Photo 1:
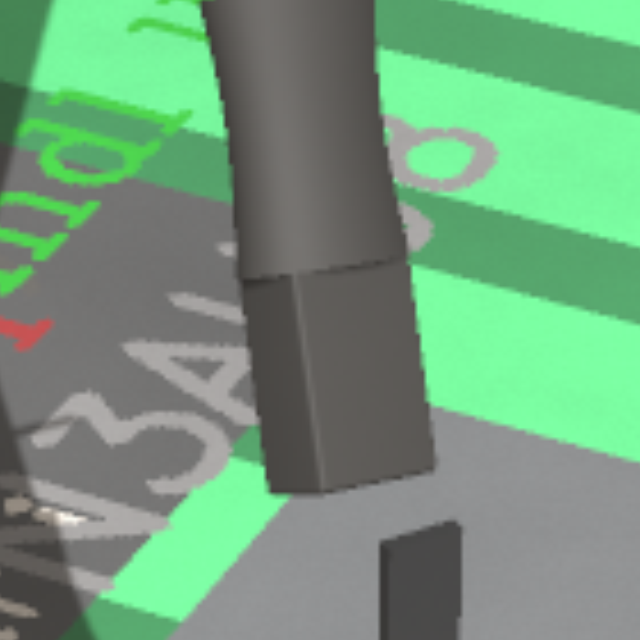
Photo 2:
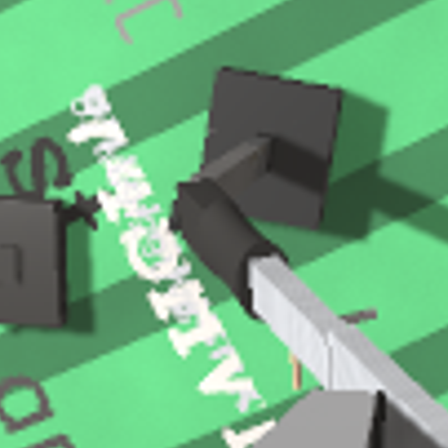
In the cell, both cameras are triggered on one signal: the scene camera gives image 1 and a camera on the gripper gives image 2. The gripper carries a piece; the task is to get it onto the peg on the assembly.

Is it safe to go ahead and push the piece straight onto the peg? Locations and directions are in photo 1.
No. Tilt the piece's back end 8 degrees right and 30 degrees closer to the camera, pivoting on its leading end. Turn it 14 degrees clockwise, as seen from its back end. Move the piece 4 mm right and 2 mm closer to the camera. Then guide it straight on.
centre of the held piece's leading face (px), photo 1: (353,484)
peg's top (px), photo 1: (421,535)
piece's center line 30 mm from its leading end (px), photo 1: (290,21)
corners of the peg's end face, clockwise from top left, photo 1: (380,541), (453,518), (462,529), (389,551)
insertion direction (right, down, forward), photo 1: [-0.05, 0.82, 0.57]
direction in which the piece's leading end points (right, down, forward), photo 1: [0.13, 0.99, 0.09]
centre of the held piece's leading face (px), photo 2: (194,207)
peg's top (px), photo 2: (173,218)
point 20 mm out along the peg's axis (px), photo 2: (144,238)
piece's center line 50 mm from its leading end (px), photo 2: (314,333)
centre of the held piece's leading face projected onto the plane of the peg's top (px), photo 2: (197,205)
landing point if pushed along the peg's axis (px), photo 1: (353,517)
